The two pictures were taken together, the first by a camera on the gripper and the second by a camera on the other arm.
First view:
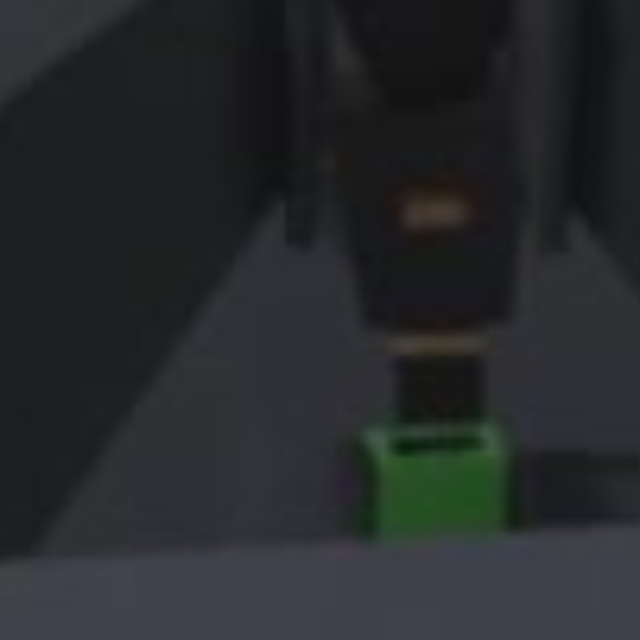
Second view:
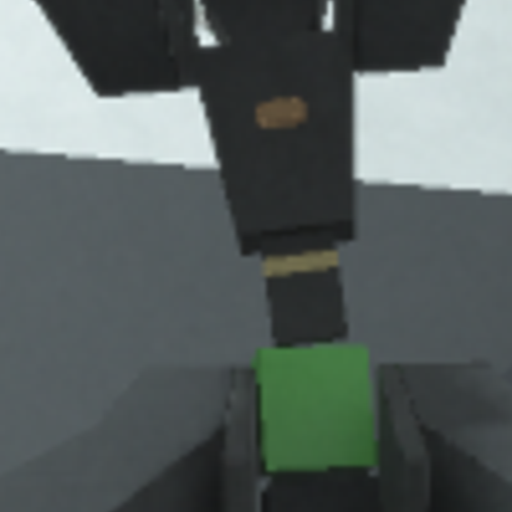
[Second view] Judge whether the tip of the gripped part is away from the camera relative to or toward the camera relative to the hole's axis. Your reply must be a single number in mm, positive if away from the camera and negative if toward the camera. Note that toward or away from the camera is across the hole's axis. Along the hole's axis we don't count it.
1.4
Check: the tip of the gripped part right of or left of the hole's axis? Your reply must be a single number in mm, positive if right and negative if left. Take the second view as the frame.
0.4
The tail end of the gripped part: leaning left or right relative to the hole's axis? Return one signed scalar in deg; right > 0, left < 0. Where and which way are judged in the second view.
-3
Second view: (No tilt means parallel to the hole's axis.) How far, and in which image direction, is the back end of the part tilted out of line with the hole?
3° to the left
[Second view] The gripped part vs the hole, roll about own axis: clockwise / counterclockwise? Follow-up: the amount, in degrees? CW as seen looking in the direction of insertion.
Can't tell exactly from this view: probably between 14° clockwise and 19° counterclockwise. I'd look again from closer, or from another side.
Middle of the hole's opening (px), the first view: (436, 444)
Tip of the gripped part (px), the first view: (440, 420)
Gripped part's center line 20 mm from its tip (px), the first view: (432, 208)
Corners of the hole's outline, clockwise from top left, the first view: (386, 439), (479, 432), (486, 449), (392, 456)
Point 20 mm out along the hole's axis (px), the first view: (441, 231)
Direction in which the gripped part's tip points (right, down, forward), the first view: [0.04, 0.96, 0.29]
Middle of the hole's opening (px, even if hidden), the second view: (308, 353)
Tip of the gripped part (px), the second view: (311, 342)
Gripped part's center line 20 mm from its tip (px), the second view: (286, 155)
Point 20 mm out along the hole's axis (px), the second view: (293, 164)
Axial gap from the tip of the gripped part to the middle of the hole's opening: 1.5 mm
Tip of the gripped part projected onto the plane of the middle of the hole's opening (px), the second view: (312, 356)
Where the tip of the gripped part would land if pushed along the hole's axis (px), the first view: (440, 436)
